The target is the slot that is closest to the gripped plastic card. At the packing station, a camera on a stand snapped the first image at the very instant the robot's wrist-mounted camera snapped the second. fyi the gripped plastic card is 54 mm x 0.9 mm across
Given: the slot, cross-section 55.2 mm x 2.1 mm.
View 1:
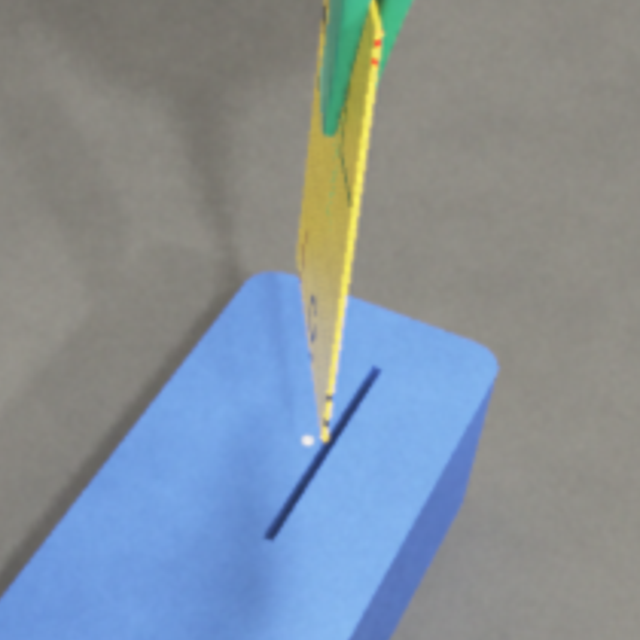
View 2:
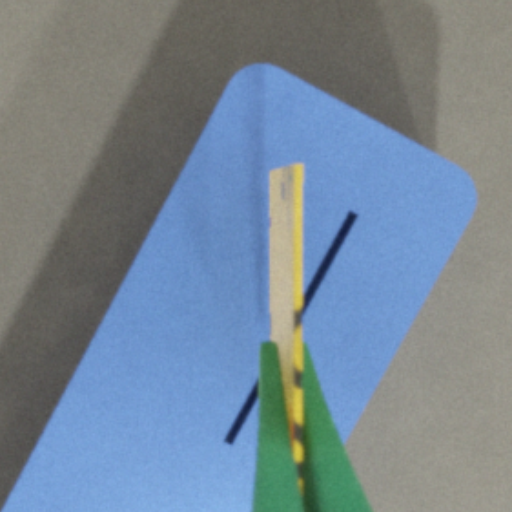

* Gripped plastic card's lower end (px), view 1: [310, 344]
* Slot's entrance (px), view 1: [325, 448]
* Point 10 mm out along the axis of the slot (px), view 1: [332, 413]
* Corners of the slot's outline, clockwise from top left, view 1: [372, 366], [382, 370], [273, 541], [263, 536]
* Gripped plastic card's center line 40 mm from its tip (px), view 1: [330, 176]
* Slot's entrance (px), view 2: [290, 329]
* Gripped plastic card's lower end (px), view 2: [271, 317]
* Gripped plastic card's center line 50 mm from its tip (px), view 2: [282, 365]
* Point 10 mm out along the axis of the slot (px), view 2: [294, 337]
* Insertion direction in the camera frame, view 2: [0.00, -0.09, 1.00]
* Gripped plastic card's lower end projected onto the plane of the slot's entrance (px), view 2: [265, 300]
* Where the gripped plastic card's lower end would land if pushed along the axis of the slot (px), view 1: [297, 426]
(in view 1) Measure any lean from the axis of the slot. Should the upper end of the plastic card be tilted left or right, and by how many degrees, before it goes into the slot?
Right, 2 degrees
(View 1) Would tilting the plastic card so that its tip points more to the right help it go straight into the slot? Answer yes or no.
no
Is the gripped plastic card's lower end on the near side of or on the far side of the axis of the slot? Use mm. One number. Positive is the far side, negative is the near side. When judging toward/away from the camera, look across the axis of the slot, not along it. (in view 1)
4.8
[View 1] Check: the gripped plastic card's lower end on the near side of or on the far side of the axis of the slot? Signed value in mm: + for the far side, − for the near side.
4.8
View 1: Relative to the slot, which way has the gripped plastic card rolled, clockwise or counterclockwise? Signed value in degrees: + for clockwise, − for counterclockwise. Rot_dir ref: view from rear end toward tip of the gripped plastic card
-28
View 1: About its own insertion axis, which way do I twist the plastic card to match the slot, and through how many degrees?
Clockwise, through 28 degrees.
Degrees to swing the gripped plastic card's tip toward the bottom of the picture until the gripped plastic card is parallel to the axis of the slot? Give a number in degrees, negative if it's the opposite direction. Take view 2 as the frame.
-1
